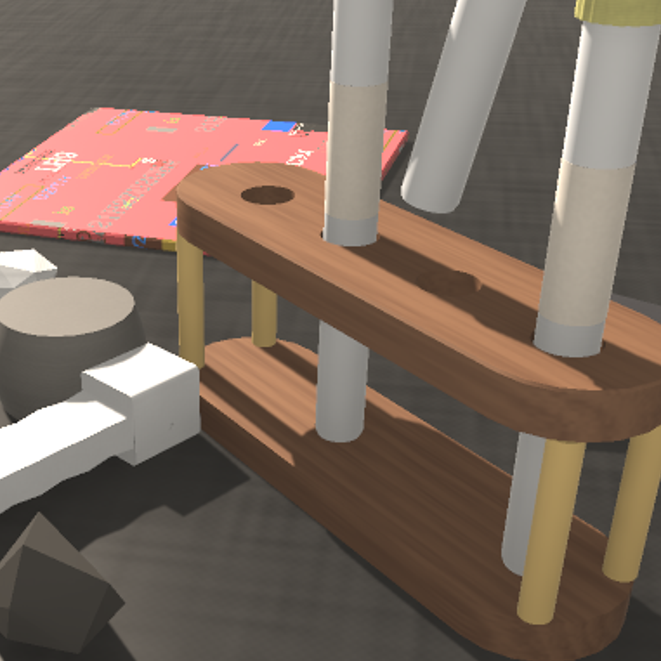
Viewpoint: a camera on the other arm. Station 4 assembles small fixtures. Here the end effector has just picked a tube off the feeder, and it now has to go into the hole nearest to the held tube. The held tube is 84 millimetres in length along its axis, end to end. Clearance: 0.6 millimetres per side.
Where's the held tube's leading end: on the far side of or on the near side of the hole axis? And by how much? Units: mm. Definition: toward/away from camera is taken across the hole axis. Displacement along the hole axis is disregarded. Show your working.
Lower end at [428, 201], hole at [448, 282]
Gap along the axis ≈ 11.6 mm
Pushed straight in, it lands at [421, 275]
Its miss has a component of 5.3 px to the far side
Scale that way ≈ 2.7 px/mm
Offset = 5.3 / 2.7 = 2.0 mm
Answer: far side, 2.0 mm

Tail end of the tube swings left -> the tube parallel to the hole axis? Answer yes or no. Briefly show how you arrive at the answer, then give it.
Lower end at [428, 201]
20 mm back along its center line: [471, 64]
If it were straight, that would be at [441, 60]
The difference has a component of 30.6 px right
At about 7.53 px/mm, that's 30.6 / 7.53 = 4.1 mm
Its tail end leans asin(4.1 / 20) = 12° that way, so its lower end points left
Answer: yes

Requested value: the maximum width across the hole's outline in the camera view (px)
66 px

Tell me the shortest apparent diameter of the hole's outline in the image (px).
26 px

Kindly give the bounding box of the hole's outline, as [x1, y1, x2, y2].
[415, 269, 481, 296]

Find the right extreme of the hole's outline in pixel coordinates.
[481, 284]

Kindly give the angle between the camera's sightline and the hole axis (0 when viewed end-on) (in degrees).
66 deg
